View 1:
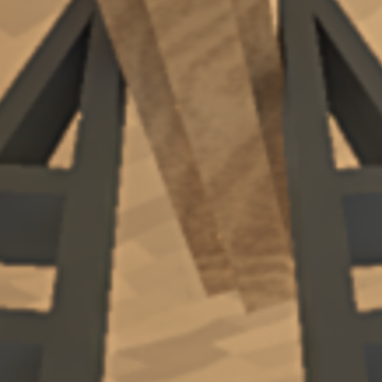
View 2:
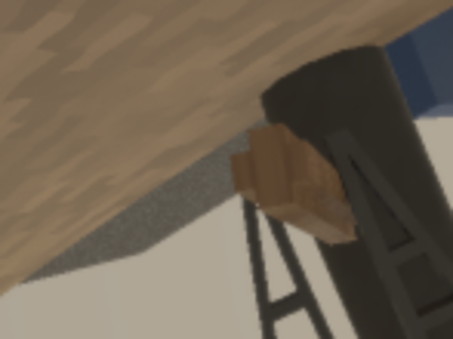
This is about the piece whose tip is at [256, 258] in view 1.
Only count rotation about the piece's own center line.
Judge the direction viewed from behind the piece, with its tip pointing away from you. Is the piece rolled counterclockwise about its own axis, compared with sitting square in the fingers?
yes
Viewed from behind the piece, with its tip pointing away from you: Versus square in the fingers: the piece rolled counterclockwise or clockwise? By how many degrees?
counterclockwise, 15°
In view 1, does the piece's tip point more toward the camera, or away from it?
away
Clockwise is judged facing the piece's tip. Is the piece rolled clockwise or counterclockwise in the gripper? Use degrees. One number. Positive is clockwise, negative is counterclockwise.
15
